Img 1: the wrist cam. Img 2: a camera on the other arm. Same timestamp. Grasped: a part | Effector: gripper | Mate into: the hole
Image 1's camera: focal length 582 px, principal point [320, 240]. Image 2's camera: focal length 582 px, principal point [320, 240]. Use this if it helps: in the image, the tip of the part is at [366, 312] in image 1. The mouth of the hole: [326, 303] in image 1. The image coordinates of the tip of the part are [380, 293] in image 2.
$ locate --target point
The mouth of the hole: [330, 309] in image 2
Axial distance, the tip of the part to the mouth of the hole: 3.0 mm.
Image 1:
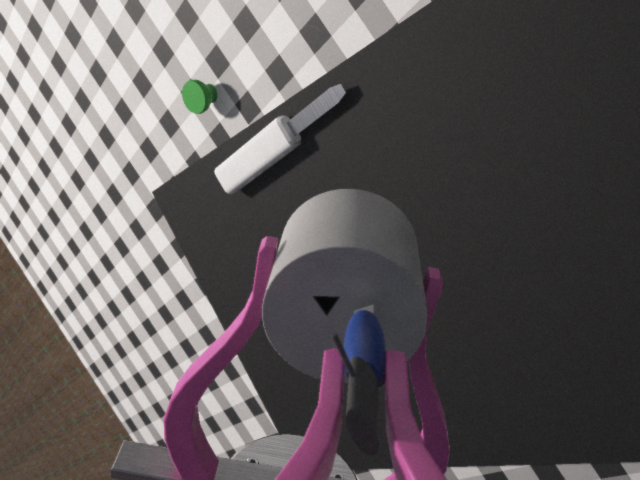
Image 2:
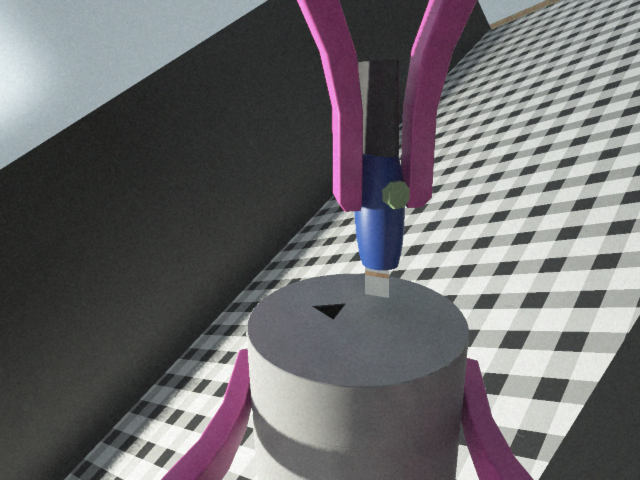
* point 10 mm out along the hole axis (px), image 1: [323, 326]
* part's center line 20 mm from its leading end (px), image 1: [364, 356]
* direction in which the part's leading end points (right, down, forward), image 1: [0.09, -0.36, 0.93]
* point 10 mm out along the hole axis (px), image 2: [329, 264]
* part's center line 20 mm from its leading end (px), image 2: [379, 195]
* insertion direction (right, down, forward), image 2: [0.02, 0.93, 0.38]
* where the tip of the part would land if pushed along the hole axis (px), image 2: [379, 306]
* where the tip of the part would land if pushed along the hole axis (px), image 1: [366, 305]

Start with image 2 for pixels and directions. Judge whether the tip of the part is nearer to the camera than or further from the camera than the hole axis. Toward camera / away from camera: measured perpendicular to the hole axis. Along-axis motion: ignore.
further

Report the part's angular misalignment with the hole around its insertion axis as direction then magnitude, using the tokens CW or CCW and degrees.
CCW 22

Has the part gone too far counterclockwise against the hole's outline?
Yes

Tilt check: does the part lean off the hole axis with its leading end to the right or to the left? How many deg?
right, 2 deg

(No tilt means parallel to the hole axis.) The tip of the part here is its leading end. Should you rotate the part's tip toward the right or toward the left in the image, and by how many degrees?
Toward the left, 2°

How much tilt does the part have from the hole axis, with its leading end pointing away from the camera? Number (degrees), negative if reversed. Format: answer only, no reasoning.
-6

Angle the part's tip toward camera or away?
away

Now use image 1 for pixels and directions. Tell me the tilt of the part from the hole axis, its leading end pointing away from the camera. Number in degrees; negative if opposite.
6

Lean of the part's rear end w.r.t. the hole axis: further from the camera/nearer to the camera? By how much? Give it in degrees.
nearer, 6 deg

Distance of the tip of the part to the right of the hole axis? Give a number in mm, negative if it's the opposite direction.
10.0
